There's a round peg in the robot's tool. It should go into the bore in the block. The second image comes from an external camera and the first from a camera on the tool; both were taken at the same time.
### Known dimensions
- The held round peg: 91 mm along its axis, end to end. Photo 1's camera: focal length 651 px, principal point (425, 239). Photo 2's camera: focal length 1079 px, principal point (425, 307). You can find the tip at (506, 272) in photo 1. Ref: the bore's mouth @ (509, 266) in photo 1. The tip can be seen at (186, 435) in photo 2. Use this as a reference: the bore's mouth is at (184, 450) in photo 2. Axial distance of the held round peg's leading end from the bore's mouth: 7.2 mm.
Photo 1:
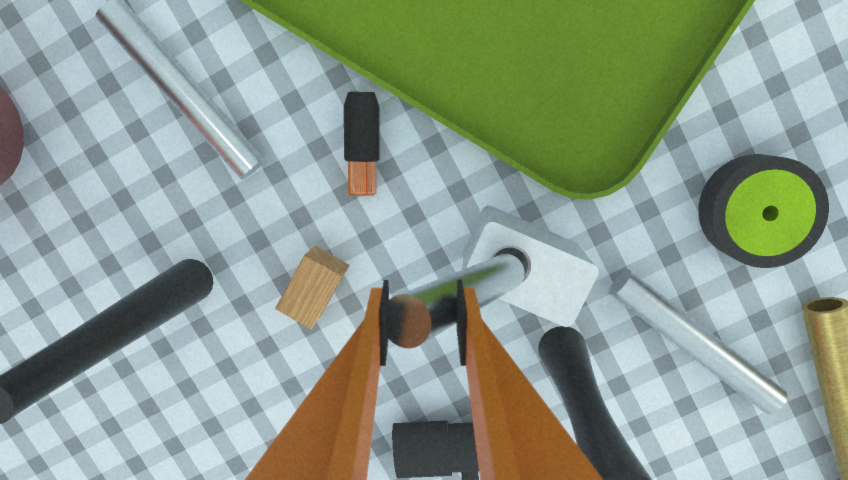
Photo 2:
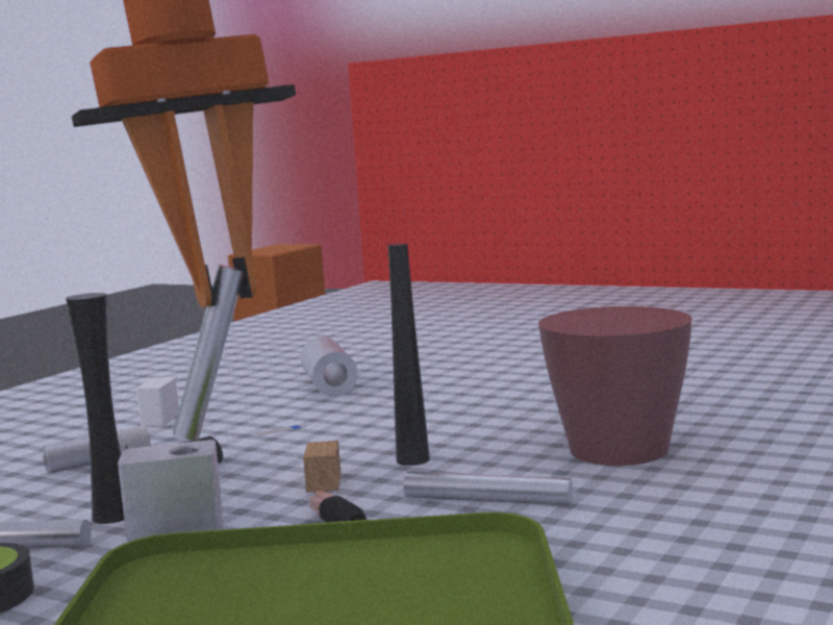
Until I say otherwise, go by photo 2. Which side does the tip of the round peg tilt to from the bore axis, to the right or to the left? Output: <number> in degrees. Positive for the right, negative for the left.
-20

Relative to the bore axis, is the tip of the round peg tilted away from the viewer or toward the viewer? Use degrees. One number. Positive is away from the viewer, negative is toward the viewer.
-1

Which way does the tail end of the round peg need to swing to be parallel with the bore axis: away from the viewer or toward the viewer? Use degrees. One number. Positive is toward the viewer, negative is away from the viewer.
1

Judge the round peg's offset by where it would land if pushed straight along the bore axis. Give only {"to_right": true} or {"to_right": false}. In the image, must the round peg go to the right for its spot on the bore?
{"to_right": false}

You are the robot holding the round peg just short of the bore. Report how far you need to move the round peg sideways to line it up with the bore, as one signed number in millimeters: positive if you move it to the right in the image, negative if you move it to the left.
-1 mm

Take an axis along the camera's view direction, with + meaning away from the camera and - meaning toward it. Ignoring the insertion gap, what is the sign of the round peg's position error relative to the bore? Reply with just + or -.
+

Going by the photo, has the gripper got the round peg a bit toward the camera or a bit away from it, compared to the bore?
A bit away from the camera, 1 mm.

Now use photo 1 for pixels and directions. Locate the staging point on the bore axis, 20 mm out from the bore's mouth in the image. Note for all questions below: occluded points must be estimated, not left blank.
(513, 279)

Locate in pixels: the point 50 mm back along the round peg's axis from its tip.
(461, 294)

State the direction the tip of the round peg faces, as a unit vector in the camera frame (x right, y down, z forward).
[0.39, -0.09, 0.91]

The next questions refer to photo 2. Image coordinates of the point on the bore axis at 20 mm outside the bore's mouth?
(180, 412)

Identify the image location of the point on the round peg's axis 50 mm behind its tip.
(210, 343)

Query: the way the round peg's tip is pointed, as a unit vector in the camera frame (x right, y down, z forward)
[-0.27, 0.96, 0.07]

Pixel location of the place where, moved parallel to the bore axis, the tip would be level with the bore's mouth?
(187, 449)

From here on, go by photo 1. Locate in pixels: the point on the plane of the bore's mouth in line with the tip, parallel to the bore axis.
(505, 267)
